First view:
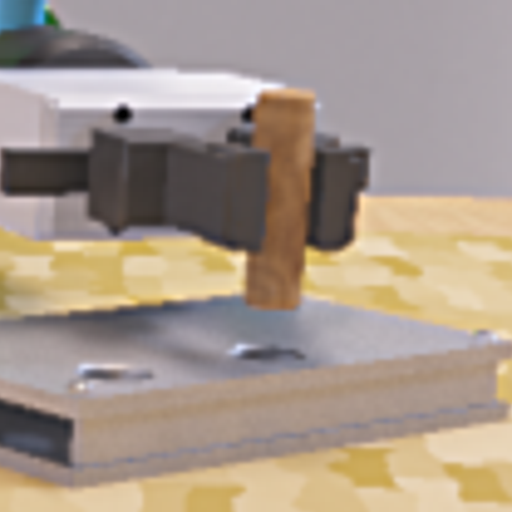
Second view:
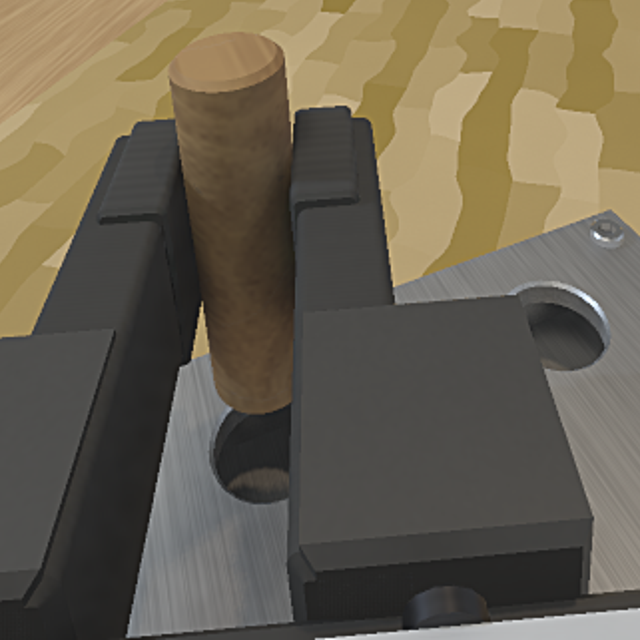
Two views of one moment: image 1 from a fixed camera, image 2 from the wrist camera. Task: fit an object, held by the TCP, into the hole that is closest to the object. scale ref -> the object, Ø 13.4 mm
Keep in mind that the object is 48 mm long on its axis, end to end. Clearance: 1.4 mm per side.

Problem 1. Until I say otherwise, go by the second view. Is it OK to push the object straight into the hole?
Yes. It's lined up and straight, so push it straight in.
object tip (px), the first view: (271, 305)
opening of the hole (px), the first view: (266, 354)
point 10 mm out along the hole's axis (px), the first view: (269, 310)
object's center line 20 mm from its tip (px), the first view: (277, 218)
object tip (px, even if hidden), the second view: (264, 371)
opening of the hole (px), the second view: (271, 437)
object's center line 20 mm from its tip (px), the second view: (249, 253)
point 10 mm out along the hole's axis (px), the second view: (264, 384)
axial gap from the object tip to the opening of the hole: 11.3 mm
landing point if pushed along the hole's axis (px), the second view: (271, 432)
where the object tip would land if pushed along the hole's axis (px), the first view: (268, 354)
